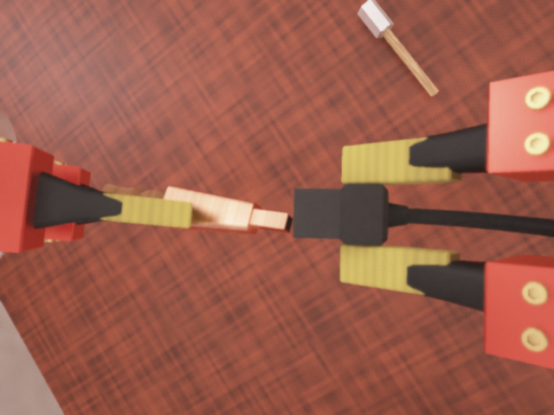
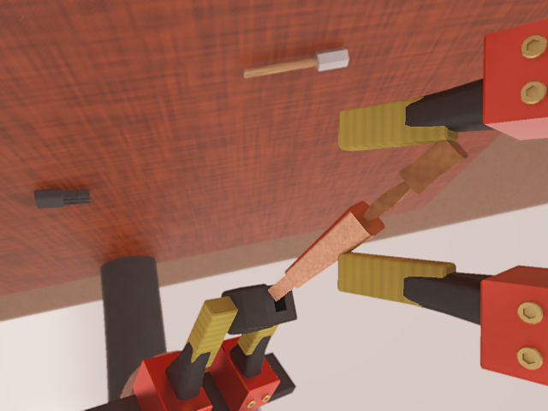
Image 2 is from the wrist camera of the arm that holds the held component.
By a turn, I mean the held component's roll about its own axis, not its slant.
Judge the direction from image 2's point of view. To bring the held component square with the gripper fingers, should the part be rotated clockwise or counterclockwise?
clockwise
